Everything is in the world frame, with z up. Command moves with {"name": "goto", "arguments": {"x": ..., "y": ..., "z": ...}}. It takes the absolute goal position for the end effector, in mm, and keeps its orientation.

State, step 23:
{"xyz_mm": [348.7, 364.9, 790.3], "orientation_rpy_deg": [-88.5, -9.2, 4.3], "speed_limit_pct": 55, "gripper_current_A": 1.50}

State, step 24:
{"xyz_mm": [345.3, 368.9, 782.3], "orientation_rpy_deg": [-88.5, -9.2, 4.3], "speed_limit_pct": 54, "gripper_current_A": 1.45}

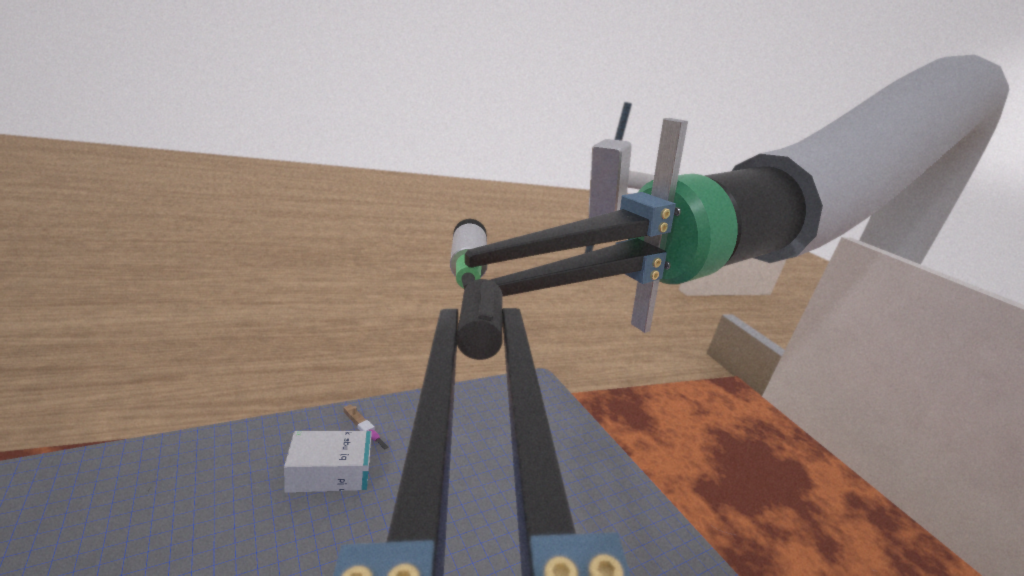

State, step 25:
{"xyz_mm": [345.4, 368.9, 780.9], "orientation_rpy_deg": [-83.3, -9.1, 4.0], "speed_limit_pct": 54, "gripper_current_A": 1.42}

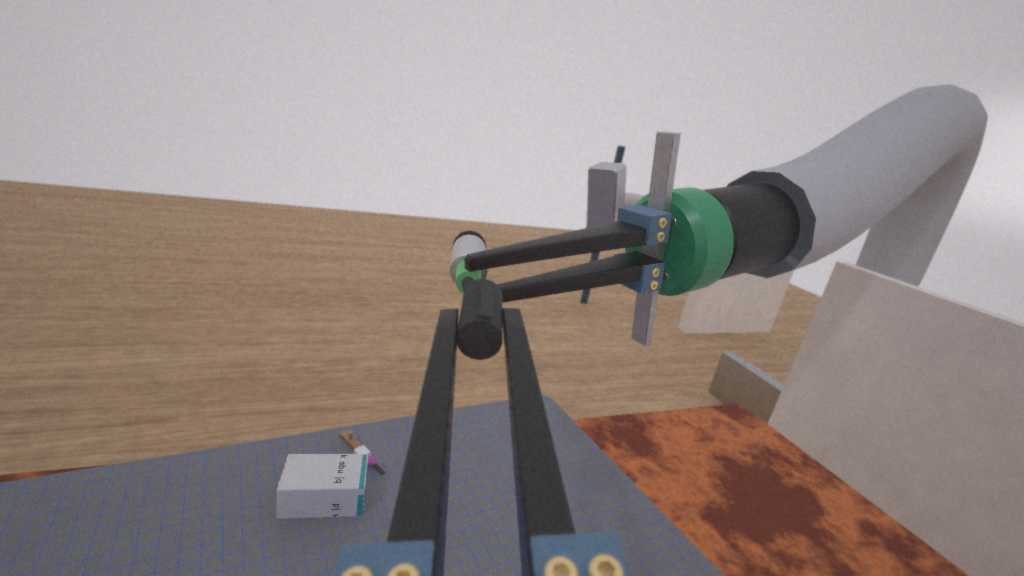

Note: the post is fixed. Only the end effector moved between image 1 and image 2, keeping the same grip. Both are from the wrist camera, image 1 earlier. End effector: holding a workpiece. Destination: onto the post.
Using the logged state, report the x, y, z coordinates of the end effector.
[345.4, 368.9, 780.9]
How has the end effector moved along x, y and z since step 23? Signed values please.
[-3.3, 4.0, -9.4]
